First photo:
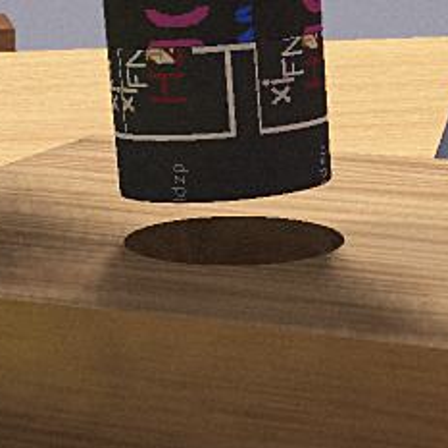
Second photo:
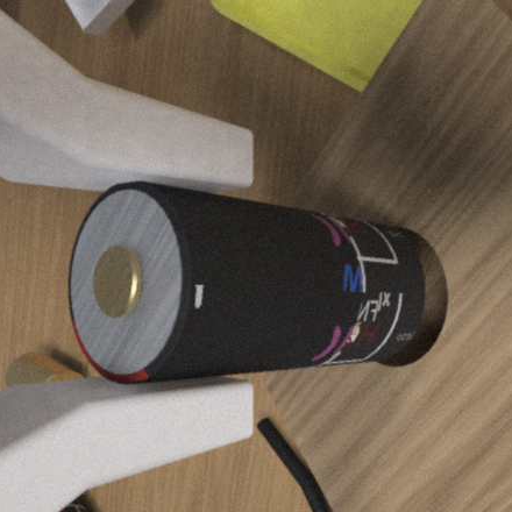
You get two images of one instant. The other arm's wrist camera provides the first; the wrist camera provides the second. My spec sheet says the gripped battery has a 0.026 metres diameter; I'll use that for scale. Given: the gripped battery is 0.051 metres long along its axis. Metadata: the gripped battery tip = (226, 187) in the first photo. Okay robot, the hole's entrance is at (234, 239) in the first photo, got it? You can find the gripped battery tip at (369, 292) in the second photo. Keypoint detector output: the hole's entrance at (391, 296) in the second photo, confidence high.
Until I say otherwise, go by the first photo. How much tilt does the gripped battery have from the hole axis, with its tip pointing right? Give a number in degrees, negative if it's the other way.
4
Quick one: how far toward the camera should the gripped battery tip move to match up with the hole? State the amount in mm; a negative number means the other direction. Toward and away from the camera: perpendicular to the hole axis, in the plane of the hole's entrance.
-0.2
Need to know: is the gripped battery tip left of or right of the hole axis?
left
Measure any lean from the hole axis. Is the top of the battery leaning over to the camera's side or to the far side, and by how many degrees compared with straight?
To the far side, 4 degrees.
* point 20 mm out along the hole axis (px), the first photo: (232, 75)
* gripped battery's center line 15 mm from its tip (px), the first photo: (216, 63)
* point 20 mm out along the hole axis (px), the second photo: (314, 298)
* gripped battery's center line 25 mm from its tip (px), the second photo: (269, 287)
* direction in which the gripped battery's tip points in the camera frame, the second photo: [0.54, 0.04, 0.84]
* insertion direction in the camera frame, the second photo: [0.61, 0.00, 0.79]
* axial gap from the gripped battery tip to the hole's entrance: 6.5 mm
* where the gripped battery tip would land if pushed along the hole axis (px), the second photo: (392, 291)
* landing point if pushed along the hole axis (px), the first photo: (226, 240)
